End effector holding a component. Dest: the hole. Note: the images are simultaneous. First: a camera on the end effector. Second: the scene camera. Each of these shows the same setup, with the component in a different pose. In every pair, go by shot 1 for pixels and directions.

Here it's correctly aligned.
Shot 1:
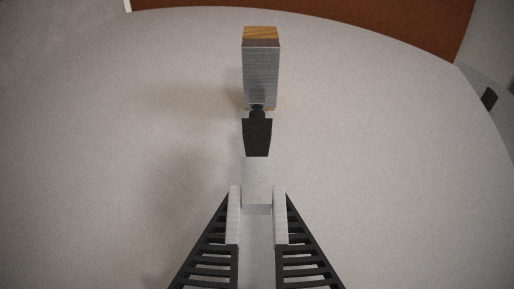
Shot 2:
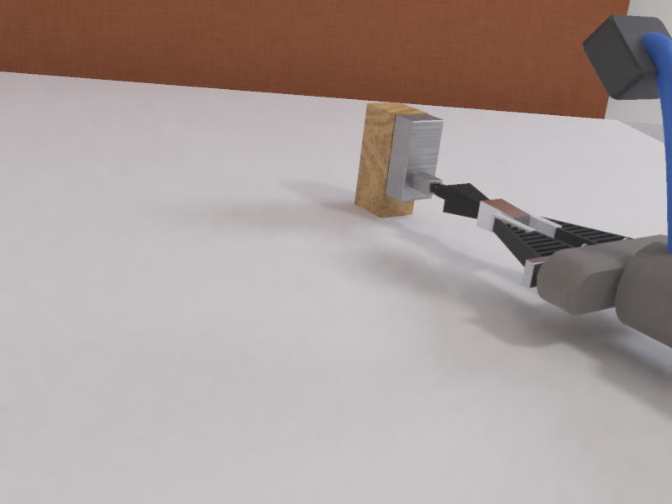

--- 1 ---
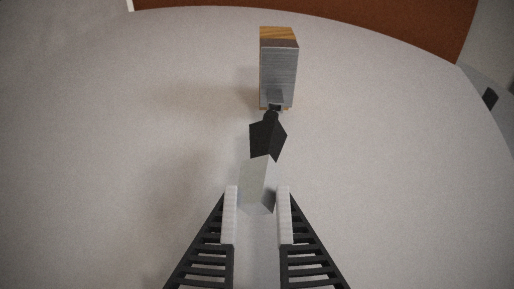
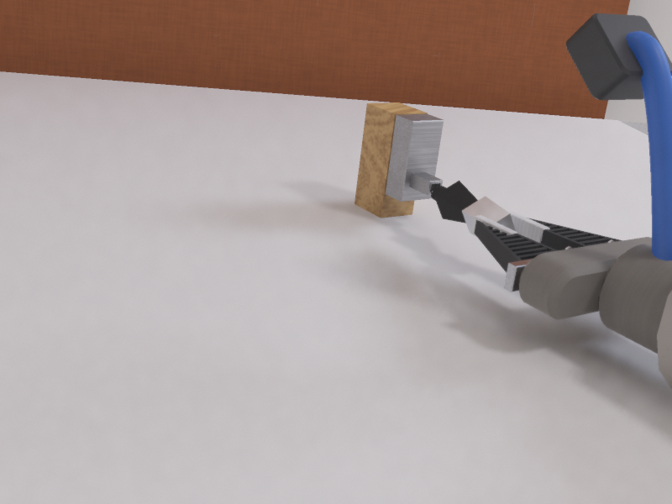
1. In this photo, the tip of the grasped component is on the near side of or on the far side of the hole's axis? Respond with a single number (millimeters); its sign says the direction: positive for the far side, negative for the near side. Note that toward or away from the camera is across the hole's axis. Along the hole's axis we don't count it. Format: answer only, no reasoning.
0
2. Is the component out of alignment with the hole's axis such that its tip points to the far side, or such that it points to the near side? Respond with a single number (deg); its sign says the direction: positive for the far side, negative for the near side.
2
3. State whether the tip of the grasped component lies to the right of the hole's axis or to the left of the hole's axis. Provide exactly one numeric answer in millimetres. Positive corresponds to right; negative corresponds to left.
-3

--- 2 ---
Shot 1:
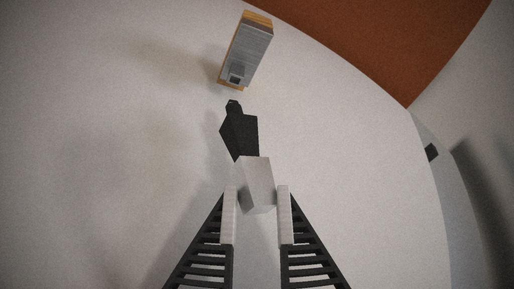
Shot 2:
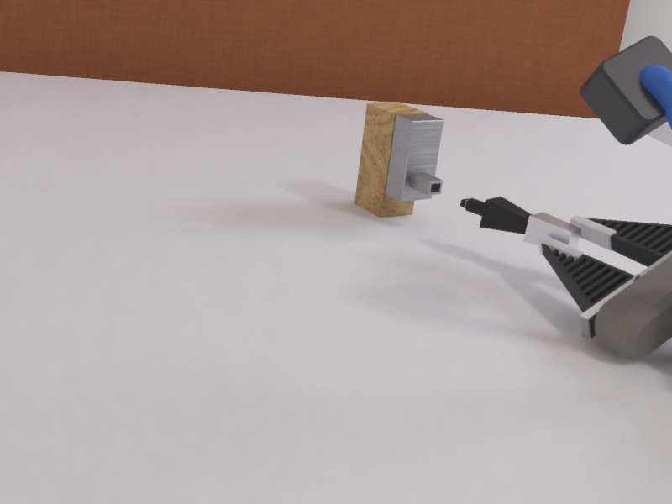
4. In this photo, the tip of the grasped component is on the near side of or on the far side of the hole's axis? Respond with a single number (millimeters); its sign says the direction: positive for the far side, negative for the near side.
1
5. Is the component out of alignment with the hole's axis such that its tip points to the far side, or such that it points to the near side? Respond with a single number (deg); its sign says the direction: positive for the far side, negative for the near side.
-5
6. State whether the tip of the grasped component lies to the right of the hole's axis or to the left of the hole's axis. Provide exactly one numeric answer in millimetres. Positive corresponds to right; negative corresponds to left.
0

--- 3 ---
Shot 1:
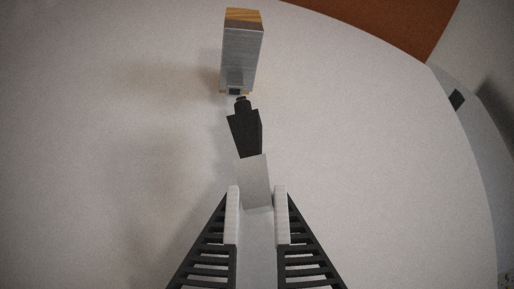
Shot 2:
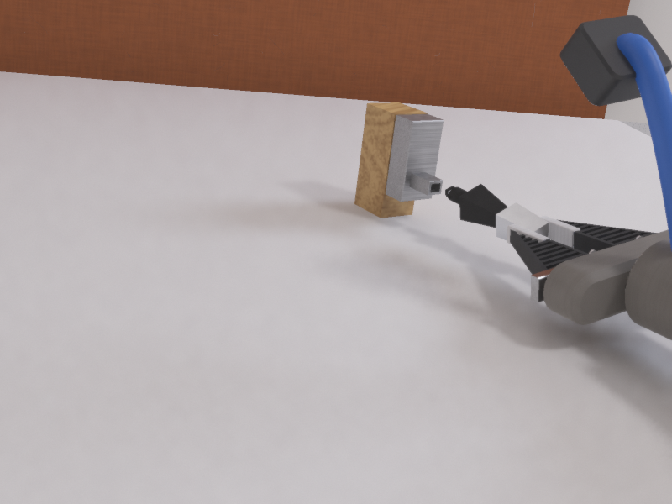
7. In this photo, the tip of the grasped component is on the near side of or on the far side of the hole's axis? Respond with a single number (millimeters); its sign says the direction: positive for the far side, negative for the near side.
0
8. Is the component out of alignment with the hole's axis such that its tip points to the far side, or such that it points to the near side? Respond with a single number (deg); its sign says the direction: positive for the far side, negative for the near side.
-5
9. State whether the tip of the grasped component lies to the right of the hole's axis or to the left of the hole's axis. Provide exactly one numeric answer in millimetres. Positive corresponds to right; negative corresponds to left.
5
